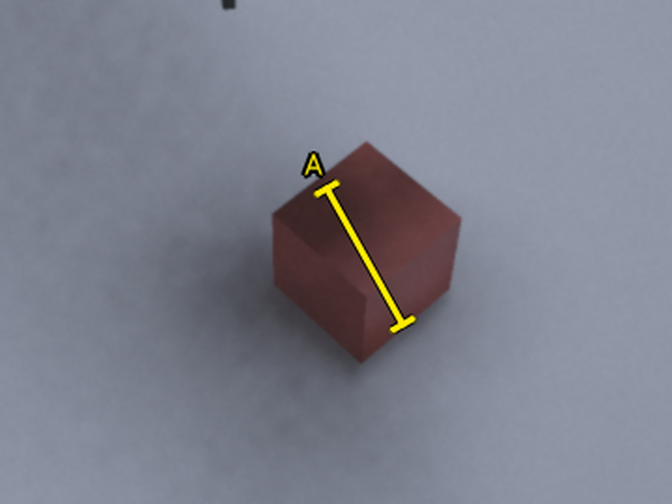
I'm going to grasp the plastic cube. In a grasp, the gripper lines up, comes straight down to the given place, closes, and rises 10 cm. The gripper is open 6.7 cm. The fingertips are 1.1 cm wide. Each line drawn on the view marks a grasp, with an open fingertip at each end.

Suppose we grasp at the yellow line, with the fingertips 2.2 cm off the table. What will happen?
It's held firmly, and lifts cleanly.
